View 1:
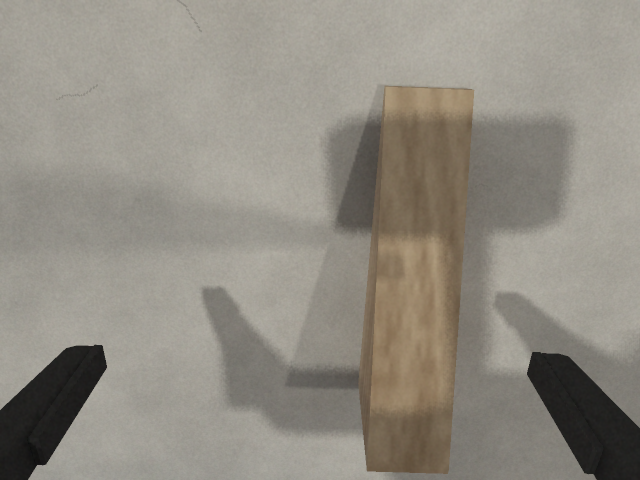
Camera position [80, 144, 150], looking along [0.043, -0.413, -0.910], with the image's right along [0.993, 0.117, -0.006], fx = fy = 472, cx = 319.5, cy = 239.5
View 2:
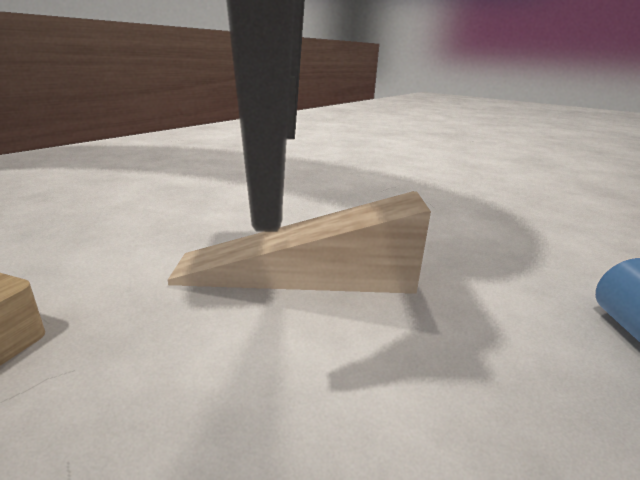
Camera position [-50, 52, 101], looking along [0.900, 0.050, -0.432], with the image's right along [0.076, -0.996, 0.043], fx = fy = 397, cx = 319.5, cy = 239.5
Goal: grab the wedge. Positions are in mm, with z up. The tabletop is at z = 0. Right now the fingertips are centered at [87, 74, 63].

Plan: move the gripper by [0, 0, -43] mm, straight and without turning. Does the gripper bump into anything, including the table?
No.
